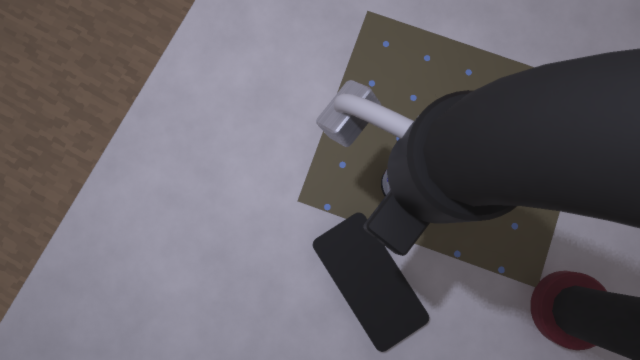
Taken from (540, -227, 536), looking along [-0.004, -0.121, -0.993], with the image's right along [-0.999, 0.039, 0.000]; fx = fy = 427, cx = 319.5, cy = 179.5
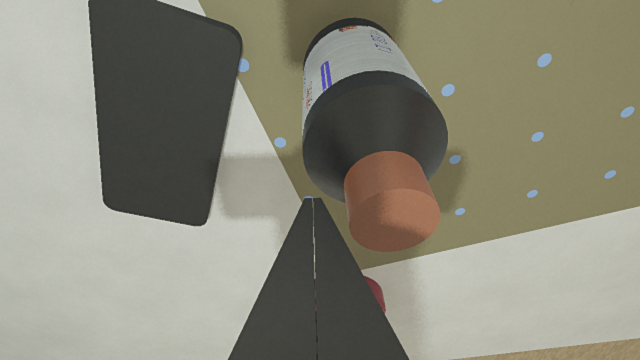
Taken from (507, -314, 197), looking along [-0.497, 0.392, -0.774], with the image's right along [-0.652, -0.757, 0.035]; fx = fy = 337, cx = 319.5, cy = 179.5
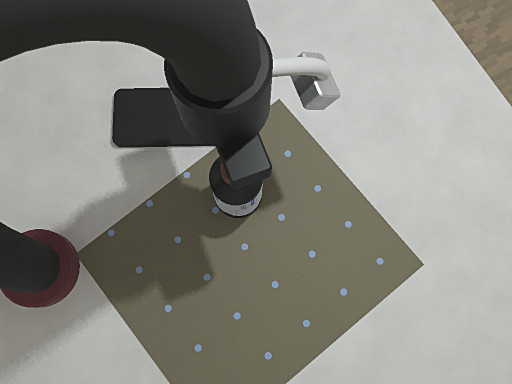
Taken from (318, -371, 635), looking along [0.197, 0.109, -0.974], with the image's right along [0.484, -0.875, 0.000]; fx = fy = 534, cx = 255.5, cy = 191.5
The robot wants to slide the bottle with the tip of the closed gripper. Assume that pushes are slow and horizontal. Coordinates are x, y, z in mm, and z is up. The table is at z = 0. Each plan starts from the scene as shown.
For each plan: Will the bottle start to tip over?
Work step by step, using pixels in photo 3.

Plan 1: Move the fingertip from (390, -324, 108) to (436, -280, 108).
Center of mass: (236, 184)
Path: (249, 227) to (234, 167)
The push is 108 mm up, and the edge of the base is 28 mm past the center of mass.
Tipping takes table friction over about 0.3, and most tables have more.
Answer: Yes.

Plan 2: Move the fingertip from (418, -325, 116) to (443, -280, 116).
Center of mass: (236, 184)
Path: (264, 201) to (237, 159)
The push is 116 mm up, and the edge of the base is 28 mm past the center of mass.
Tipping takes table friction over about 0.2, and most tables have more.
Answer: Yes.
